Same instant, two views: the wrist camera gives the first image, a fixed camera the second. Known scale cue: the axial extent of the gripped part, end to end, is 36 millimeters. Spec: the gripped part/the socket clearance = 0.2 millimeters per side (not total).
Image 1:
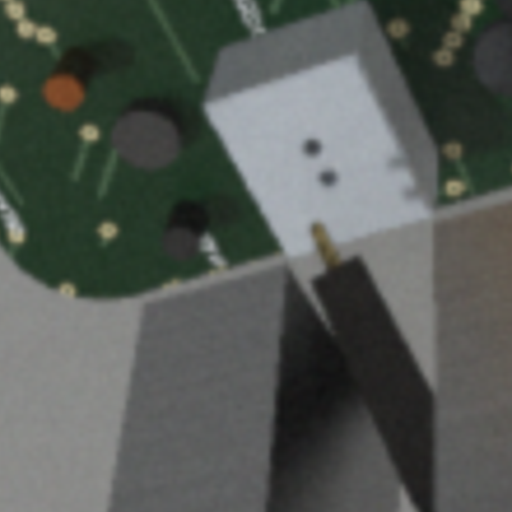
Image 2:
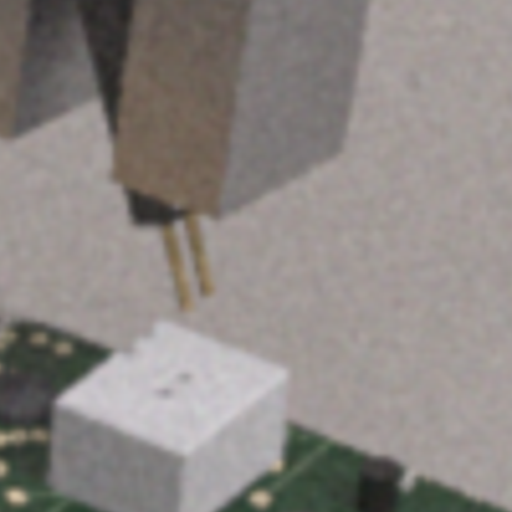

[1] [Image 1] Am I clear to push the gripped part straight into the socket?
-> No. Tilt the gripped part's tail end 18 degrees to the left and 10 degrees further from the camera, pivoting on its leading end. Move the gripped part 1 mm to the left and 3 mm nearer to the camera. Then push it straight in.
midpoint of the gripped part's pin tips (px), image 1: (324, 244)
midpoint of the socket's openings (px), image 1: (320, 163)
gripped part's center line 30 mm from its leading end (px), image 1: (433, 463)
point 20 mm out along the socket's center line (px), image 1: (295, 312)
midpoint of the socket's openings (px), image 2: (172, 383)
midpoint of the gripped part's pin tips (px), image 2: (197, 301)
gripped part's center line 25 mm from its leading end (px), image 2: (136, 50)
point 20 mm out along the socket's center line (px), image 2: (187, 201)
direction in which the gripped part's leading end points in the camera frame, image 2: [0.28, 0.88, 0.39]
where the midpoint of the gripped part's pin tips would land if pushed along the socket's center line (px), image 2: (192, 370)
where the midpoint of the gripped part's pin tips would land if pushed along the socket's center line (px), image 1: (332, 190)
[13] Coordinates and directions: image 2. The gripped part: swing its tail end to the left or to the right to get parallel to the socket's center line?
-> right
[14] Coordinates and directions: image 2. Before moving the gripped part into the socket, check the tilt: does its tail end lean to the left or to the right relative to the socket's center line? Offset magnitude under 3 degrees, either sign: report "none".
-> left
